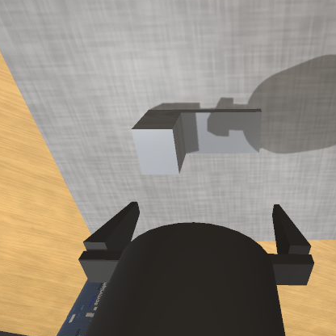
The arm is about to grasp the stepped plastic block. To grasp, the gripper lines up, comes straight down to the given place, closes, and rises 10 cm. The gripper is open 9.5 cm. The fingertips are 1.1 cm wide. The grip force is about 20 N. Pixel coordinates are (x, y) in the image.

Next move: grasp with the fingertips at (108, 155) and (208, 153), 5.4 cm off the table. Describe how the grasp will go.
The fingers miss it, and close on air.
